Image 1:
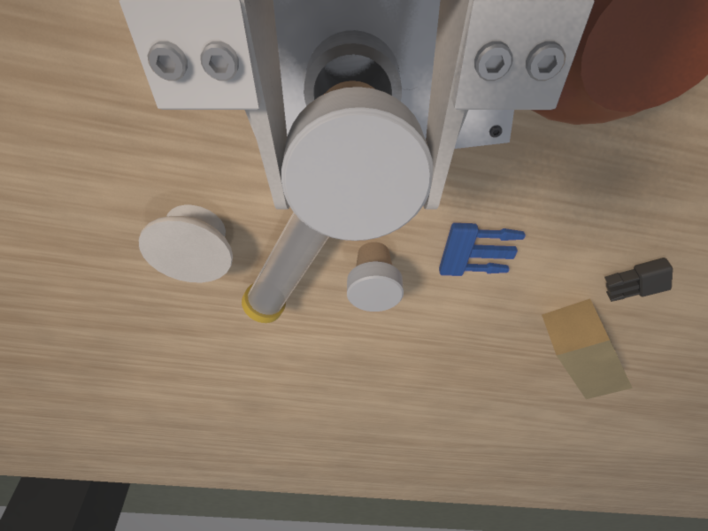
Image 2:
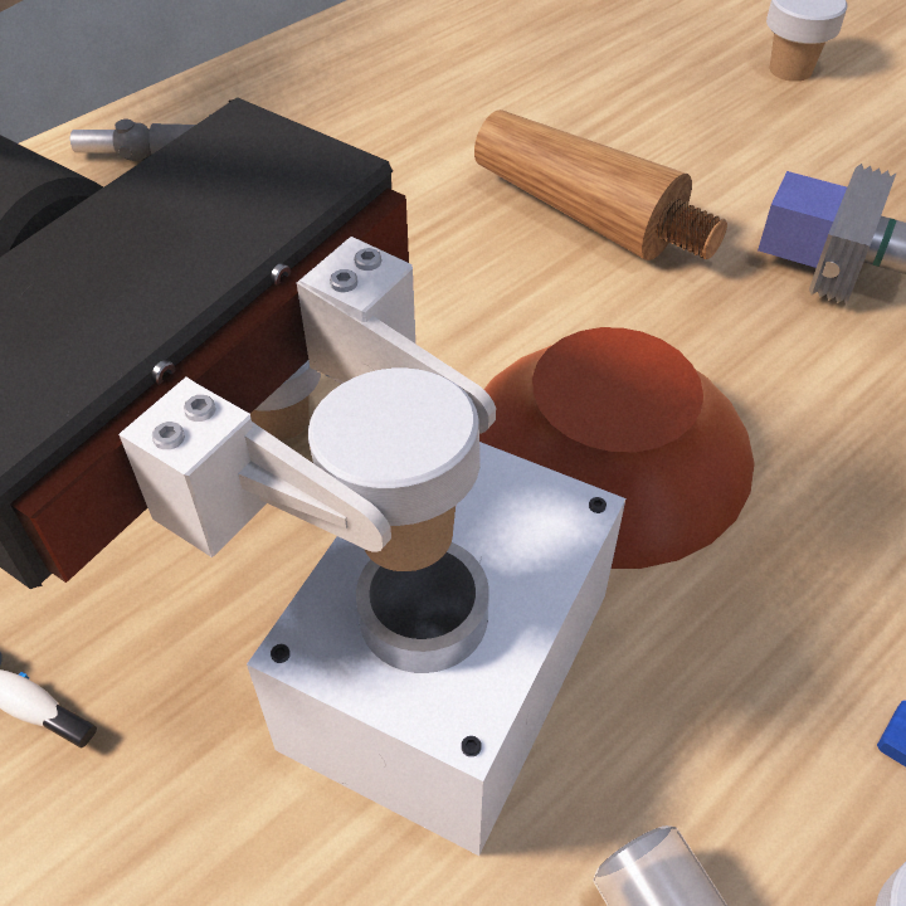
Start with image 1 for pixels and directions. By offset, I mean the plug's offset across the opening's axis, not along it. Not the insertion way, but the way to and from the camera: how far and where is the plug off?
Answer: 3.3 mm too close to the camera

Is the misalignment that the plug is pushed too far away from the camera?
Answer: No

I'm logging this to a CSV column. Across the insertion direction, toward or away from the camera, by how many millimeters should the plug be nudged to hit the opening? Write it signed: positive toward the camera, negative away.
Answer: -3.3

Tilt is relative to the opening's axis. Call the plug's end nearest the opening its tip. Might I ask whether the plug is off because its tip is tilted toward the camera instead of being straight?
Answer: No

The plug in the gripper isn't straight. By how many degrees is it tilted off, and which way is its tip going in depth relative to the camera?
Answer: 5°, tip away from the camera

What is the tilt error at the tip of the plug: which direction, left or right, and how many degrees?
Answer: Left, 2°

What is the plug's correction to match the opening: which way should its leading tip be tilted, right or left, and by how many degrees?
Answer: Right, 2 degrees
